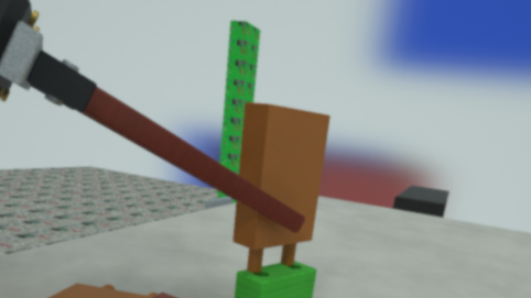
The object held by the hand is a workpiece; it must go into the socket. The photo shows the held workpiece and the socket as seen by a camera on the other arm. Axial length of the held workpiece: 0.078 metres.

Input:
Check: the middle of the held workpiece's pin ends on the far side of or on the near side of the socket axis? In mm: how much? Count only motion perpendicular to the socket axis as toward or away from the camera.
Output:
Far side, 2.2 mm
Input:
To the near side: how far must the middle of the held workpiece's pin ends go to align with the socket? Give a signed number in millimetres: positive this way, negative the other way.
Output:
2.2
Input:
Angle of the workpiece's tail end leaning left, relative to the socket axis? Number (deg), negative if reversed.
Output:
0
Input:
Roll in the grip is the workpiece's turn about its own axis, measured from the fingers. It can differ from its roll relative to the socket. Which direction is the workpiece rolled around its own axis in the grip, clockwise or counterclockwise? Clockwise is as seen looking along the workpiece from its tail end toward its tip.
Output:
Counterclockwise
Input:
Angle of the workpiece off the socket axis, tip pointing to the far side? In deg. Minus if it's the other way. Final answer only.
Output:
0
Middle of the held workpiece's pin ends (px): (271, 267)
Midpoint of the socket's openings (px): (278, 270)
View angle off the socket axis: 72°
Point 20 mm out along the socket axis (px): (283, 232)
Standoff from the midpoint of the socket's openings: 0.3 mm
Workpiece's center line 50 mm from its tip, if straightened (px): (282, 170)
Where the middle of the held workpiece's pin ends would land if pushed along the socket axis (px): (271, 268)
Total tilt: 0°
